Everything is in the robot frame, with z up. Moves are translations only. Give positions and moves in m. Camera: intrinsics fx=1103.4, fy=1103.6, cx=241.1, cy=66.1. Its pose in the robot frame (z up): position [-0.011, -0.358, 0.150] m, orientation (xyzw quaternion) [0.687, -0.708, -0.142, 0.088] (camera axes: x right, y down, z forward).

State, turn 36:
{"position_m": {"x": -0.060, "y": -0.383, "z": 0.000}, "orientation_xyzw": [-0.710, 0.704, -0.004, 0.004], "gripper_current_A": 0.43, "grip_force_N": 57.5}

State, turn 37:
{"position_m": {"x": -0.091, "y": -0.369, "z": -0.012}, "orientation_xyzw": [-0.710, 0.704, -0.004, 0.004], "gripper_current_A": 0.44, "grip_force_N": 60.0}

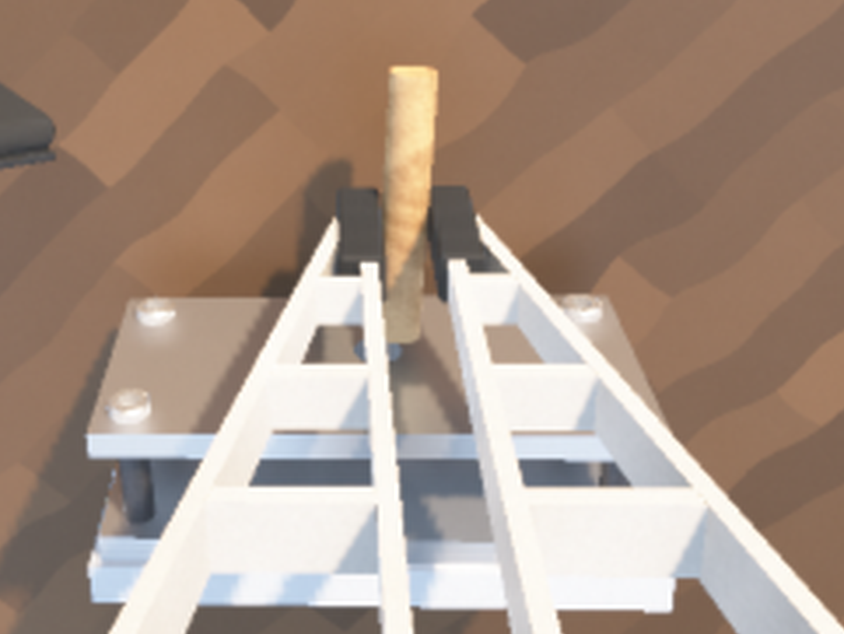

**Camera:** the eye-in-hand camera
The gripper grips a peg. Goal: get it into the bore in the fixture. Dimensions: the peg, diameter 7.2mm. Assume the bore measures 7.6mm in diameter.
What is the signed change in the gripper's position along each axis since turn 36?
{"x": -0.031, "y": 0.014, "z": -0.012}
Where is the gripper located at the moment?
{"x": -0.091, "y": -0.369, "z": -0.012}
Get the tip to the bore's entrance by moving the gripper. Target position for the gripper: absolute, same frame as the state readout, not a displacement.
{"x": -0.094, "y": -0.366, "z": -0.011}
